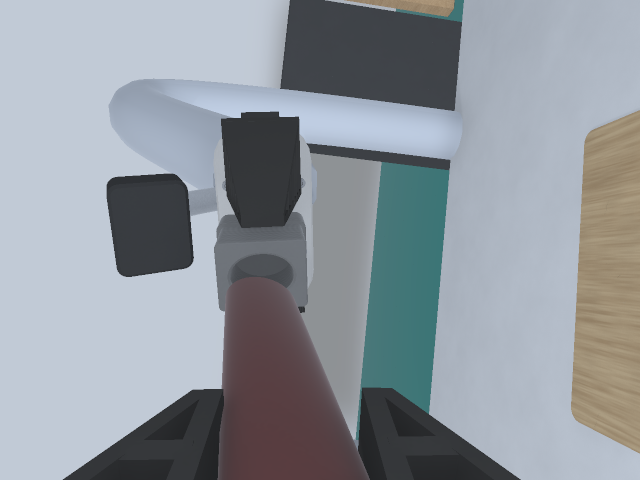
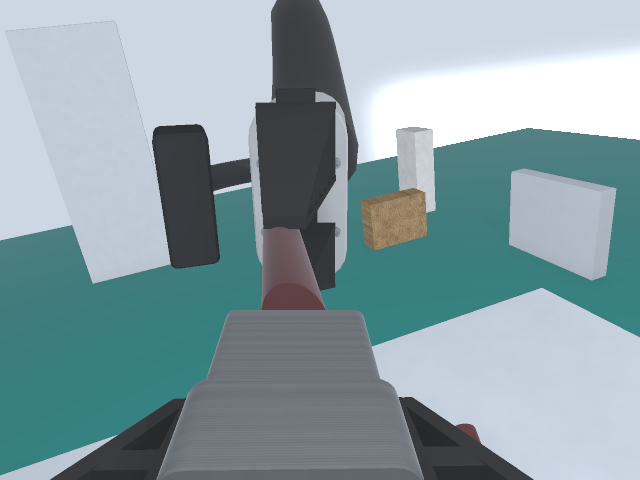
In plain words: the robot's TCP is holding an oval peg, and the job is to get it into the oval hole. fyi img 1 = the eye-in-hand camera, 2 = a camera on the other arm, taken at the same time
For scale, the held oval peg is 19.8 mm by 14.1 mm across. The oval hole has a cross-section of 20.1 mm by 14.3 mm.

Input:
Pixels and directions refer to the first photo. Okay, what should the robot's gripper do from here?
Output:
Tilt the oval peg's tail end 4 degrees left and 5 degrees to the far side, pivoting on its tip. Turn it 24 degrees counterclockwise, as seen from its tail end. Then push it straight in.
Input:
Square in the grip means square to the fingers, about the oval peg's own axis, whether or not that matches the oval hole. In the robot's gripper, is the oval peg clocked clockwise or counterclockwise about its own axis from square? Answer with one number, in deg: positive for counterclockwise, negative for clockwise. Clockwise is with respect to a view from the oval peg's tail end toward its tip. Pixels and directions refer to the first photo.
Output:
-22
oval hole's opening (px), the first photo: (262, 276)
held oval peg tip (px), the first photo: (261, 303)
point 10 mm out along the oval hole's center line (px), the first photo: (261, 288)
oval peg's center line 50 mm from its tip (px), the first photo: (281, 408)
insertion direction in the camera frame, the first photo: [-0.11, -0.27, 0.96]
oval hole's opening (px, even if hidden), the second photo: (295, 381)
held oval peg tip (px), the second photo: (296, 323)
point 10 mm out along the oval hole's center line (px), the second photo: (295, 349)
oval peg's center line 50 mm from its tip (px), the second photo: (285, 257)
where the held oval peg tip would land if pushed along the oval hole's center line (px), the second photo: (295, 381)
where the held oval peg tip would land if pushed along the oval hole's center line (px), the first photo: (262, 276)
